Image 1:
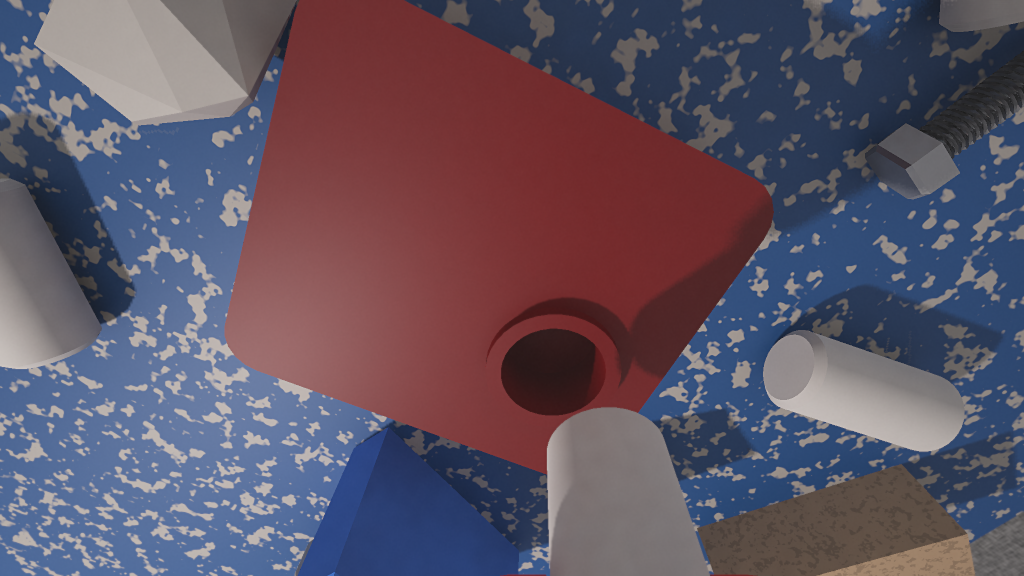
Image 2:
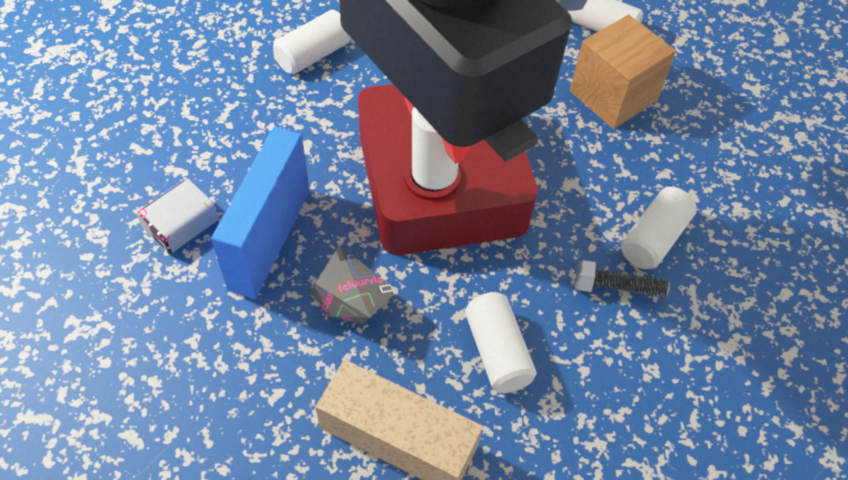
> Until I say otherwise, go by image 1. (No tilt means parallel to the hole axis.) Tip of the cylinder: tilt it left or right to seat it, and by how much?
Left by 2°

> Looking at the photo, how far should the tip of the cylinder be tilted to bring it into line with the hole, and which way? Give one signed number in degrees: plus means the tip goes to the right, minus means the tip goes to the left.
-2°

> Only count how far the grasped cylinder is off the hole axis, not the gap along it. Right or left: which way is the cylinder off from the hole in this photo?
It's off to the right.

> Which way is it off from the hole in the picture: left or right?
Right

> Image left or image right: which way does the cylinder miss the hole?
Image right

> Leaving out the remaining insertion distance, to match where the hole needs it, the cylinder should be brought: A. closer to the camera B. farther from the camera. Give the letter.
A

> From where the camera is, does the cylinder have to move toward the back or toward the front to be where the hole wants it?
front
